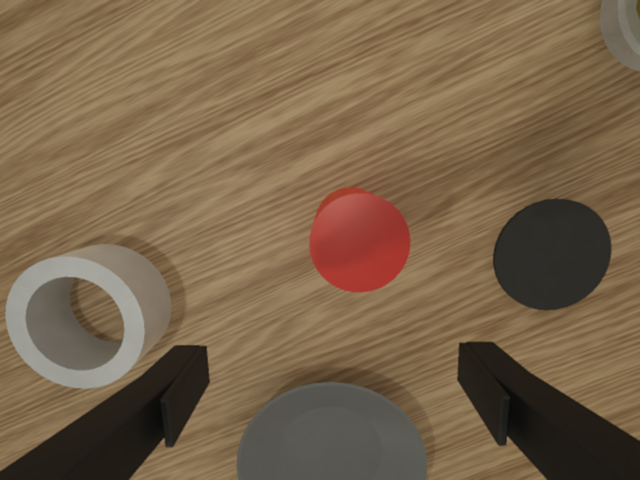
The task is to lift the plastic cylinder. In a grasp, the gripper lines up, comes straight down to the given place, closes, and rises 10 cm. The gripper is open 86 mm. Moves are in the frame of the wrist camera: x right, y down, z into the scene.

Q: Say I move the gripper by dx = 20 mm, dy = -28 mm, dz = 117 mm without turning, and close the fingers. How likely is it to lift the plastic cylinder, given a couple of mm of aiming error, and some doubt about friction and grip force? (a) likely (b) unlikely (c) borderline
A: c
